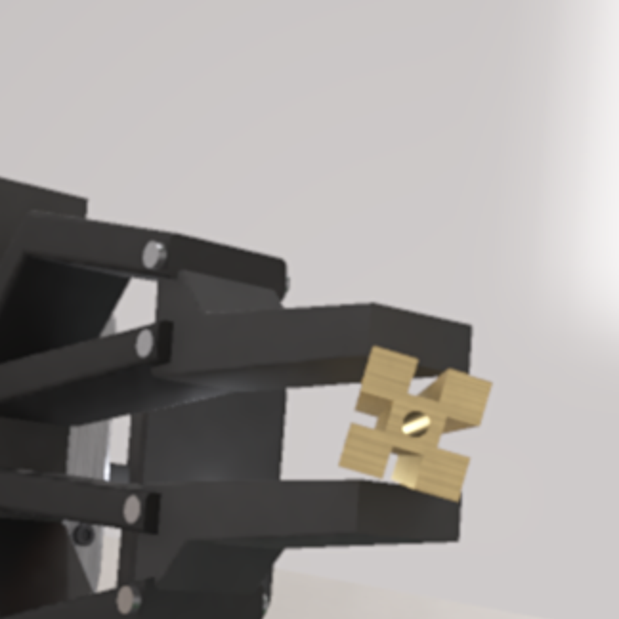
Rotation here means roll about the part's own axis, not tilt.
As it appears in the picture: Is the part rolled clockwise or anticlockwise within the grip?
clockwise
